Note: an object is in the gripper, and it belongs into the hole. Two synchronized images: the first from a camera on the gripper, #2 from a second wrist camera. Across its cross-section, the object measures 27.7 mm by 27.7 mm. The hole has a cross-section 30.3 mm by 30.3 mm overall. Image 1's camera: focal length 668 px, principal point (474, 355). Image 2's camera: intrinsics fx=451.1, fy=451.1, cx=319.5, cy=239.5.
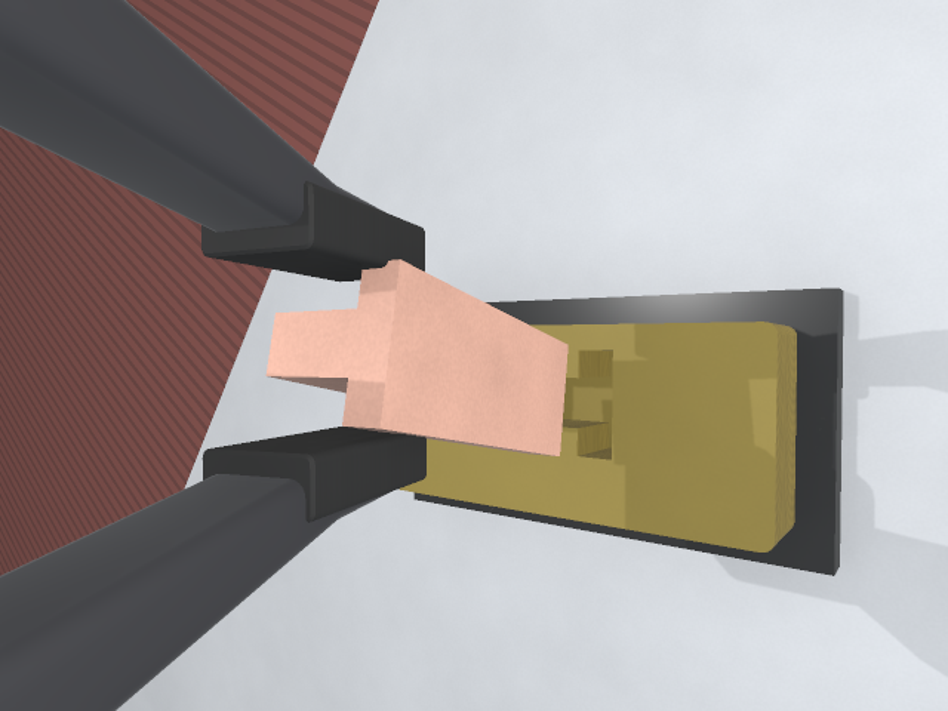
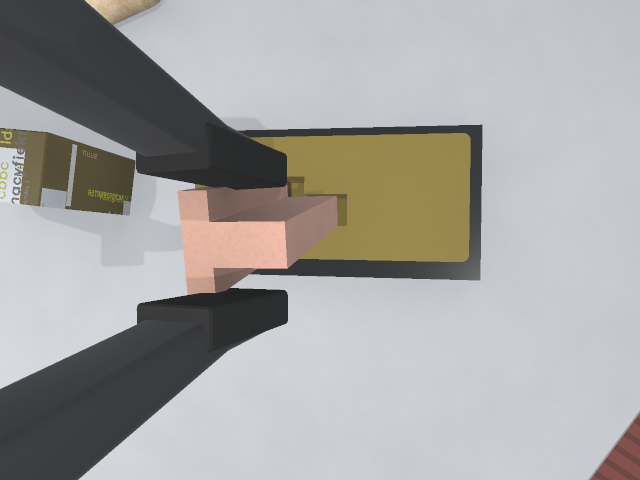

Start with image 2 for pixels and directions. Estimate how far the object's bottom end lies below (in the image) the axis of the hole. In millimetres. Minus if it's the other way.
+3
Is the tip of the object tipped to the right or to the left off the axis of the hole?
Right
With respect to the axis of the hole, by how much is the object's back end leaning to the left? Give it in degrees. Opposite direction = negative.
+4.0
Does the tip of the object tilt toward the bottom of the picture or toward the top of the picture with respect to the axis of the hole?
Up
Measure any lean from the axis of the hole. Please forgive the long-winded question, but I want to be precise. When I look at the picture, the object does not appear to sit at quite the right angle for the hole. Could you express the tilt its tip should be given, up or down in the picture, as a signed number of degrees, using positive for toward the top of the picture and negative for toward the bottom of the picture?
-10.8°
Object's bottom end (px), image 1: (514, 398)
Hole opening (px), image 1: (563, 402)
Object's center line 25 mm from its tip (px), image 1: (463, 383)
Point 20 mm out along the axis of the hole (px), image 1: (527, 406)
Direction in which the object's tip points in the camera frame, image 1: [0.52, 0.19, 0.84]
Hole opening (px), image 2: (313, 209)
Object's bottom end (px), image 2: (302, 211)
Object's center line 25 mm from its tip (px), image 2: (284, 220)
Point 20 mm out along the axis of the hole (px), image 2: (305, 206)
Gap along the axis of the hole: 26 mm
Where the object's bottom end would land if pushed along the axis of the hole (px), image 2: (313, 215)
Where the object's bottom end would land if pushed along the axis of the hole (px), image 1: (563, 393)
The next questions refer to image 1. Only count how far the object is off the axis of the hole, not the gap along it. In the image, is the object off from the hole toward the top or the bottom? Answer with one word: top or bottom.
top
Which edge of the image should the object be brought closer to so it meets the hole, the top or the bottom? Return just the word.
bottom
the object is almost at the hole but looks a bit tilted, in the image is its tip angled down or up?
its tip is angled down.
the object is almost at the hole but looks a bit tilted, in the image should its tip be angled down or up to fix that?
its tip should be angled up.
